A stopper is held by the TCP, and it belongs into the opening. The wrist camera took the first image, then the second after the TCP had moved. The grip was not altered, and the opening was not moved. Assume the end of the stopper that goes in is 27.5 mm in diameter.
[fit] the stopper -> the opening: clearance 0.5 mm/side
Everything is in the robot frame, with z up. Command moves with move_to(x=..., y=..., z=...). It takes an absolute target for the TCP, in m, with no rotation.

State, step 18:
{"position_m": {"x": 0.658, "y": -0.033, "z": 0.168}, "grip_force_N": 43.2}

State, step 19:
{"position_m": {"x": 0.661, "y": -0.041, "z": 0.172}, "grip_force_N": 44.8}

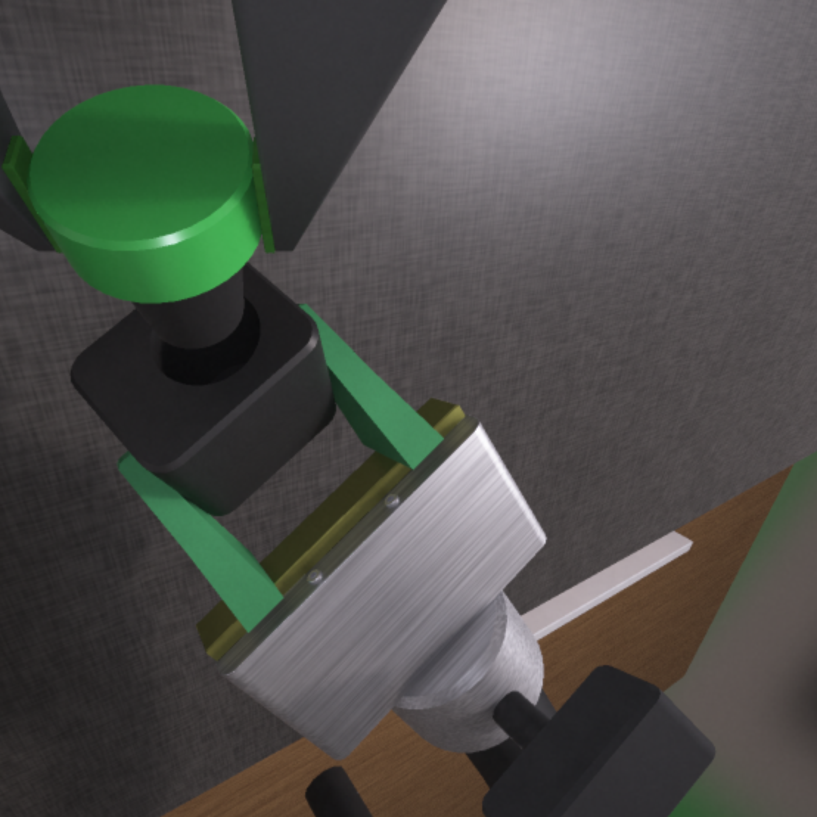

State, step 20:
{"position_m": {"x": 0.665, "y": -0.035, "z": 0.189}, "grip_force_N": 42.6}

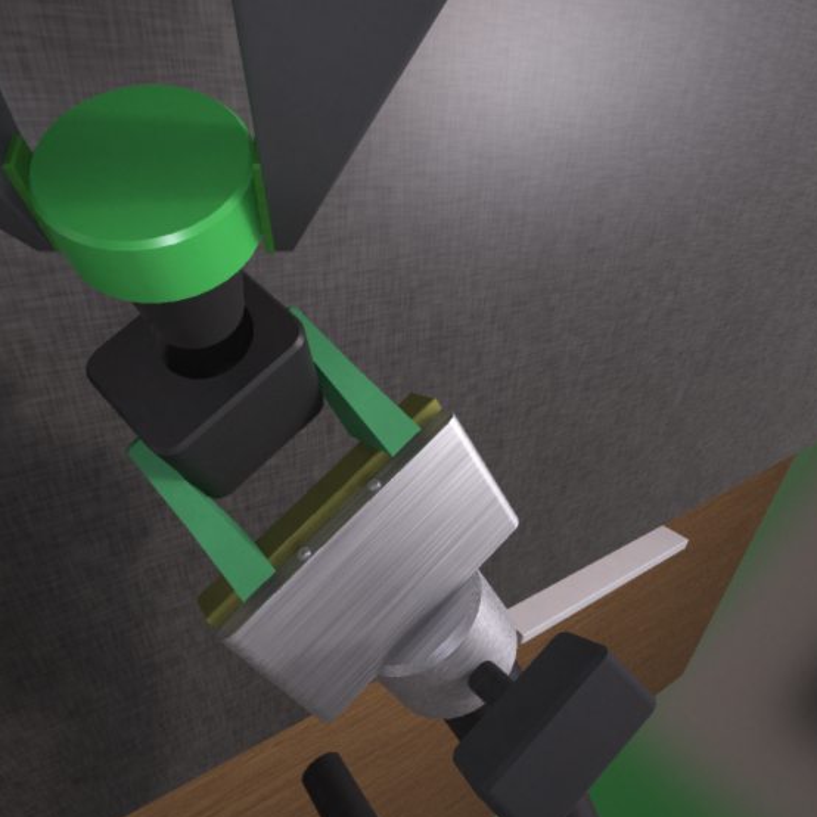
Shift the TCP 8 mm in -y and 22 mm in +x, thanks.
move_to(x=0.687, y=-0.043, z=0.189)

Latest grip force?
42.6 N

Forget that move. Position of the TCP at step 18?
{"x": 0.658, "y": -0.033, "z": 0.168}
